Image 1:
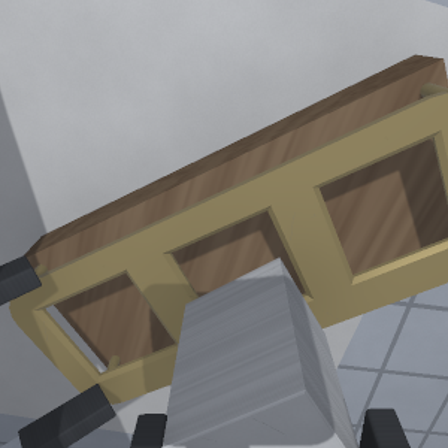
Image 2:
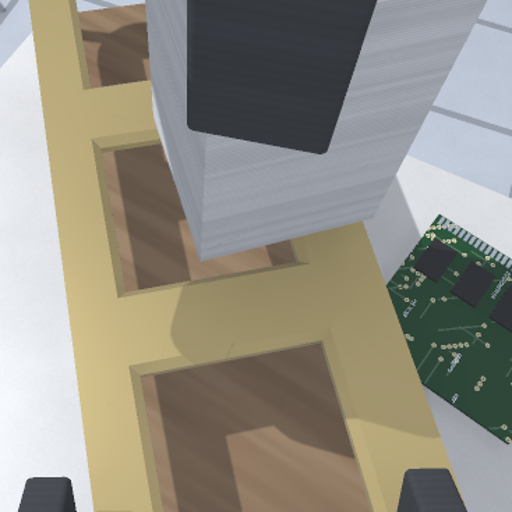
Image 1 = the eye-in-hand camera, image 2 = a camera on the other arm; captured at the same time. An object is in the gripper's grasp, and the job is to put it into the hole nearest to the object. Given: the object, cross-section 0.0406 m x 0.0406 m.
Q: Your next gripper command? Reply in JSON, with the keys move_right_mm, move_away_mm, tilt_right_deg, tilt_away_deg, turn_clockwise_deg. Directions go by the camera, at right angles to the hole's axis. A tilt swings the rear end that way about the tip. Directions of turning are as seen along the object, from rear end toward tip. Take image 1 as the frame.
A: {"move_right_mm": -5.7, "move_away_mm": -13.9, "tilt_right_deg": 0, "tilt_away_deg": 0, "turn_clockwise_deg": 5}
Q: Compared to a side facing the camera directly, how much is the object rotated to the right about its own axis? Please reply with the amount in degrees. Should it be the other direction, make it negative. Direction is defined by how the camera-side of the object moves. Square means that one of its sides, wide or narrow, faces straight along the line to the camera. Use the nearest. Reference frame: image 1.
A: -25
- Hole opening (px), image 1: (240, 277)
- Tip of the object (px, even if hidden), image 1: (257, 318)
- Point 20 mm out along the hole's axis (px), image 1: (241, 306)
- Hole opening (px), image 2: (195, 198)
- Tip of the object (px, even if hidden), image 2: (259, 167)
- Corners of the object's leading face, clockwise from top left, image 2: (156, 120), (308, 87), (368, 217), (202, 259)
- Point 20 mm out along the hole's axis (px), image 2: (197, 149)
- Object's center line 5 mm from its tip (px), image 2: (261, 154)
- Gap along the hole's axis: 9.0 mm
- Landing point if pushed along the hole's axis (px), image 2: (255, 188)
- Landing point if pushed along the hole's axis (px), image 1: (256, 305)
